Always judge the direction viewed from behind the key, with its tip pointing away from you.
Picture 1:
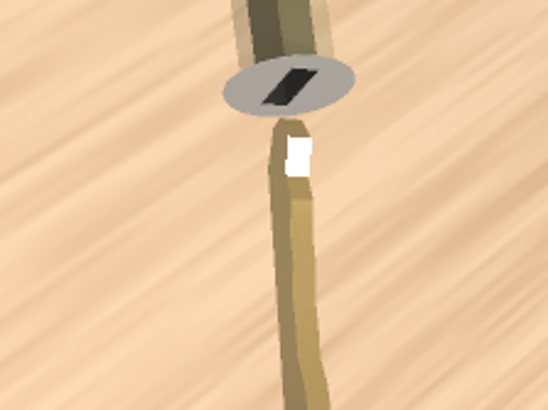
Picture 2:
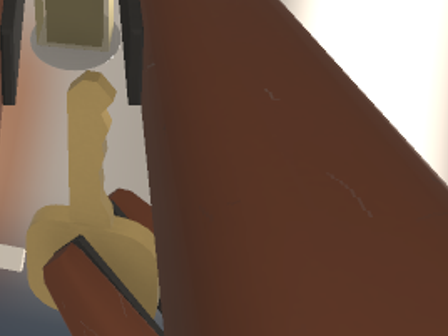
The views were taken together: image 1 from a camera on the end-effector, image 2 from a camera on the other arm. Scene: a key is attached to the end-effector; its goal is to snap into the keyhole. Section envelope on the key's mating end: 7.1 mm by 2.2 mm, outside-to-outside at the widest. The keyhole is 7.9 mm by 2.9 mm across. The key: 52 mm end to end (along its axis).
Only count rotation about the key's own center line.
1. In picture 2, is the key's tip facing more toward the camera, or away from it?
toward

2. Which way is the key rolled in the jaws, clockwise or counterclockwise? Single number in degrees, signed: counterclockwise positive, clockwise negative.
-19
